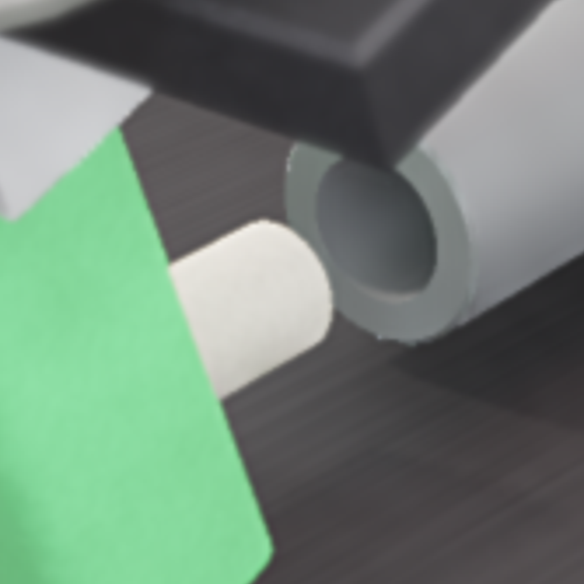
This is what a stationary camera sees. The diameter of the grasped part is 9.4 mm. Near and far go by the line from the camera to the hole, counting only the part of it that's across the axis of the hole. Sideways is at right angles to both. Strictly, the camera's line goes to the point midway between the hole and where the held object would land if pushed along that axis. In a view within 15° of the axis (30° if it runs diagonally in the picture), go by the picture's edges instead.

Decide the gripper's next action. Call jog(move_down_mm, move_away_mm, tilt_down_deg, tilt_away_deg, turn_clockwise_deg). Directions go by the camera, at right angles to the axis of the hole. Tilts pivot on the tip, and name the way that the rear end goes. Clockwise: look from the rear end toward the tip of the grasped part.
jog(-0.3, 0.3, 0, 0, 0)
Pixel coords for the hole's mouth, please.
x=375, y=229
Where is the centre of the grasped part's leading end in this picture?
x=279, y=286
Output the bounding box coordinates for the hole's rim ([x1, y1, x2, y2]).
[316, 155, 437, 302]
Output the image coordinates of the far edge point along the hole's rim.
x=328, y=254
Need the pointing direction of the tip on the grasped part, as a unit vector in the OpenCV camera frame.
[0.67, -0.32, 0.67]
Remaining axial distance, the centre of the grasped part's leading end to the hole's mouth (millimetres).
11.0 mm
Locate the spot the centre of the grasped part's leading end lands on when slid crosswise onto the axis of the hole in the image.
x=275, y=283
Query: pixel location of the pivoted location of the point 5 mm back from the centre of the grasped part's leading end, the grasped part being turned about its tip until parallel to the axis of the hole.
x=231, y=312
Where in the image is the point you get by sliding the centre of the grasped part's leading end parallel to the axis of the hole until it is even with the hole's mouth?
x=380, y=231
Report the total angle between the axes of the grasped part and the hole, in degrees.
0 deg
